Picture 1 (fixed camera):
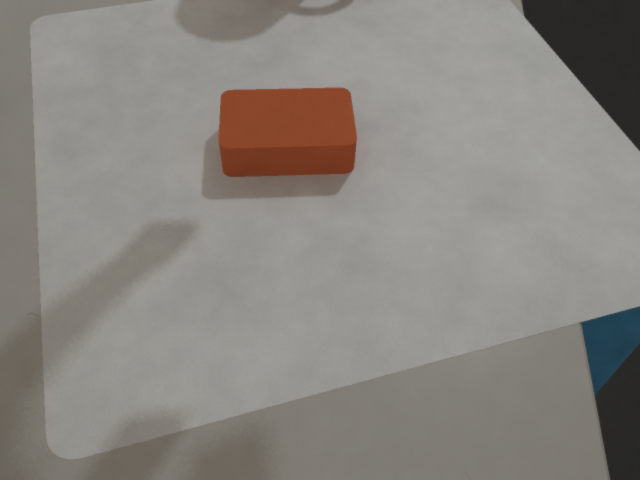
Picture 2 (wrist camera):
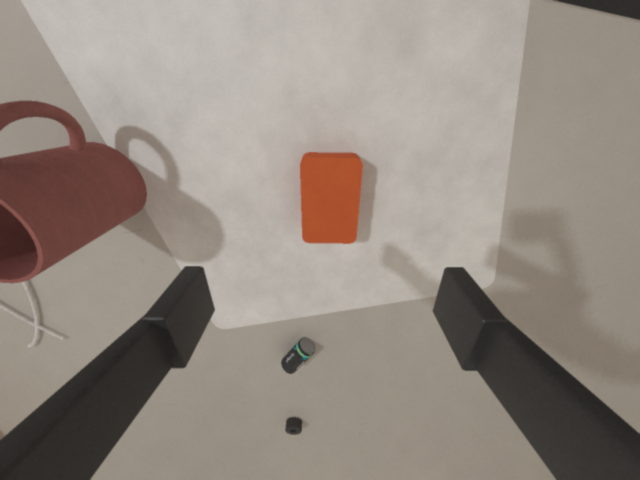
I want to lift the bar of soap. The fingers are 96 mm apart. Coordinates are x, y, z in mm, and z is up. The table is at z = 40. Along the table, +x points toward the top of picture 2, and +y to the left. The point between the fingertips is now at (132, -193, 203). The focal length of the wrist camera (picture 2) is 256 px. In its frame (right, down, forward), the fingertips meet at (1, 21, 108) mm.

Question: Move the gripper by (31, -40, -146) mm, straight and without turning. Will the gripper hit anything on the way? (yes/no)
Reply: yes
